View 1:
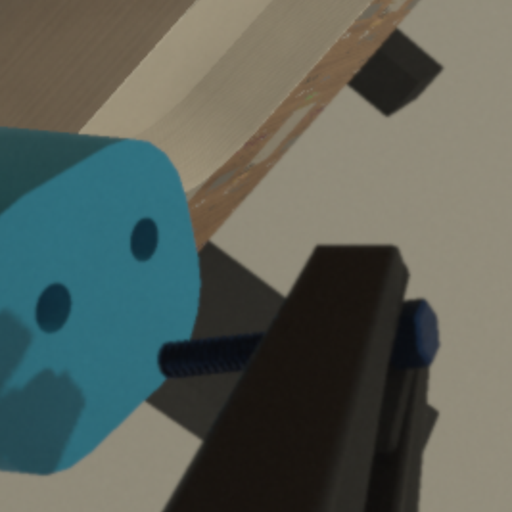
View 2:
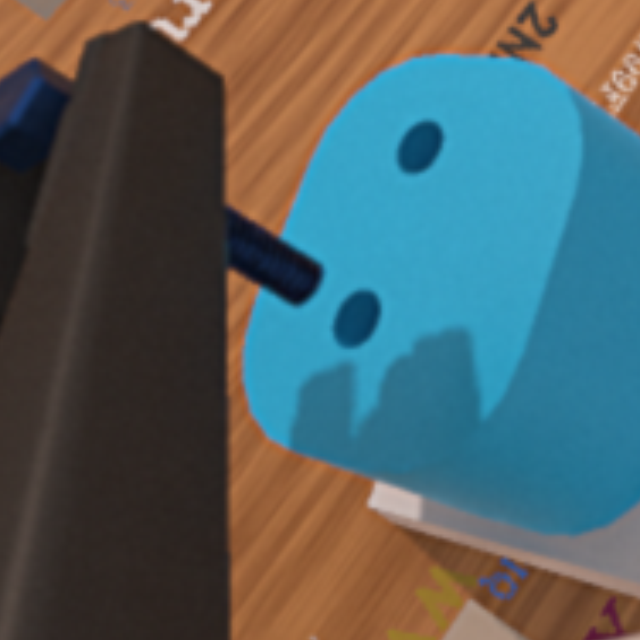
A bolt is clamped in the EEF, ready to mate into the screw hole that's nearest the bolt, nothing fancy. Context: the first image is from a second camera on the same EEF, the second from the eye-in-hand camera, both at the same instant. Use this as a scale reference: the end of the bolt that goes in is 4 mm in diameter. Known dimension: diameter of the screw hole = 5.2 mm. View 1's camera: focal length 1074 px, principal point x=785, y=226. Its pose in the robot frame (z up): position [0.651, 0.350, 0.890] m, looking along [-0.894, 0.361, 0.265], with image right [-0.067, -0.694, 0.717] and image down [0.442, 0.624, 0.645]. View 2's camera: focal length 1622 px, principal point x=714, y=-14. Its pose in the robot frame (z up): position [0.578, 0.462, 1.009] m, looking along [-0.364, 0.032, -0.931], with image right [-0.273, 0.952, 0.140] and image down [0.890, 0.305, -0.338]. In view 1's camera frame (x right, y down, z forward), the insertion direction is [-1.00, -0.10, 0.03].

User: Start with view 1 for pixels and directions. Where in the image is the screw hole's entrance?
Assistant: x=53, y=308
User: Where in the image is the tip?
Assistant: x=167, y=360
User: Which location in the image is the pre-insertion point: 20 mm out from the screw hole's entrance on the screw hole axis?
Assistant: x=246, y=327
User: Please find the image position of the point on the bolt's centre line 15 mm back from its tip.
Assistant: x=311, y=344
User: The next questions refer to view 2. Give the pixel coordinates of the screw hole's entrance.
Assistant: x=356, y=318
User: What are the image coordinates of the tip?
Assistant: x=307, y=285
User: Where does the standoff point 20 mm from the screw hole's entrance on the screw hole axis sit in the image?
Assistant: x=175, y=236
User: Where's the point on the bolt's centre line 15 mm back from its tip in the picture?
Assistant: x=150, y=189
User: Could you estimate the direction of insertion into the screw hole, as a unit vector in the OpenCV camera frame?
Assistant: [0.50, 0.45, 0.73]
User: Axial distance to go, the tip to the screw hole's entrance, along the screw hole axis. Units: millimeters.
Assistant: 10.9 mm
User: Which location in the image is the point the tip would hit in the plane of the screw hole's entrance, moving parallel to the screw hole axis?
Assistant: x=400, y=327
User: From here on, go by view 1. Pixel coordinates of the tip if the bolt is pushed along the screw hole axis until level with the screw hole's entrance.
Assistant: x=64, y=350
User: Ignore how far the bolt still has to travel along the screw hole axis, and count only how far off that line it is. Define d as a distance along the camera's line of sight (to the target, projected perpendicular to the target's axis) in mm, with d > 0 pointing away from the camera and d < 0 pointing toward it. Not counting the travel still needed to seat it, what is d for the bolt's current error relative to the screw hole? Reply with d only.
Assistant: 2.9
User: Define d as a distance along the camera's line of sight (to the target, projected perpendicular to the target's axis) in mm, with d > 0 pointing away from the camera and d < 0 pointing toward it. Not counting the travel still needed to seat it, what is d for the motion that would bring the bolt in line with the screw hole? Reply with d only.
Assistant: -2.9
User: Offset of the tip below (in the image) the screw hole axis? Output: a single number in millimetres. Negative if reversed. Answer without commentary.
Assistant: 4.1
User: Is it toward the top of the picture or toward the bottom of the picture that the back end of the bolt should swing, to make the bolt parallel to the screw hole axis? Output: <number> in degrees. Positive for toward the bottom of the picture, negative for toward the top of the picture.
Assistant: 12
